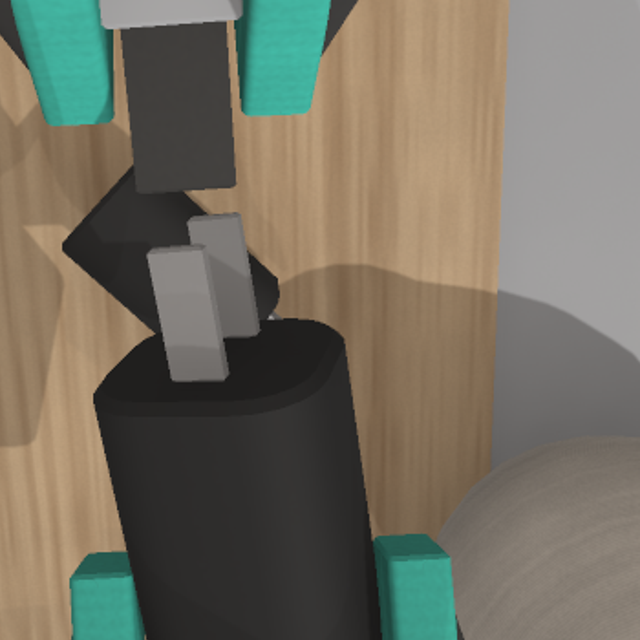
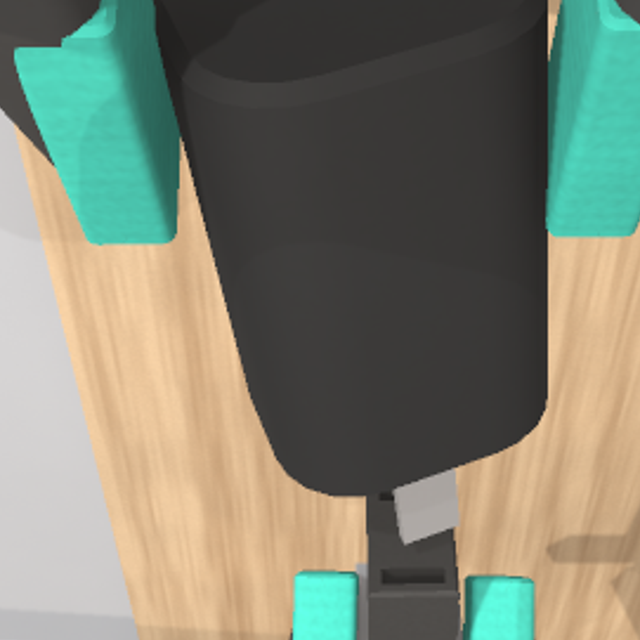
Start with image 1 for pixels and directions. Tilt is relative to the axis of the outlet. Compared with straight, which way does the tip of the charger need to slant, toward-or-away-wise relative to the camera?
Toward the camera
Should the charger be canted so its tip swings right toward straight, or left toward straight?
Right
